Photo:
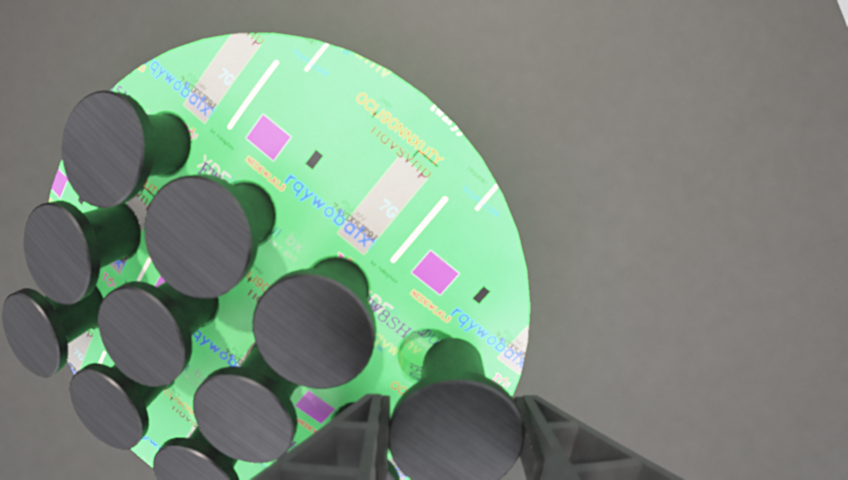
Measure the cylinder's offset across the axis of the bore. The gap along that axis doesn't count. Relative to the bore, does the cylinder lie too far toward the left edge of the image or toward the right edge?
It lies too far toward the right edge.
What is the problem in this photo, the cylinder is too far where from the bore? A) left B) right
B
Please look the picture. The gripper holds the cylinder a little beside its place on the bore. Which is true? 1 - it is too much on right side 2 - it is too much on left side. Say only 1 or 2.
1
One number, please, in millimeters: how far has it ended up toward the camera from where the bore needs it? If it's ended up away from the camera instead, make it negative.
-0.9 mm
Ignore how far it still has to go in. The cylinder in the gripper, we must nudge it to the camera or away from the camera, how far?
To the camera, 0.9 mm.
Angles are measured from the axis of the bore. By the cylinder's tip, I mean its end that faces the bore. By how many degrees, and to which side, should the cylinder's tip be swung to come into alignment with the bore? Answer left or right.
2 degrees, left
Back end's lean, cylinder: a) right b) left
b
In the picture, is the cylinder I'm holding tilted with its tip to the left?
No
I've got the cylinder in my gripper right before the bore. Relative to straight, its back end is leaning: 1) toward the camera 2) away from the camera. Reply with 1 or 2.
1
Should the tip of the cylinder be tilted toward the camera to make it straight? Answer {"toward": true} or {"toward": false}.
{"toward": true}
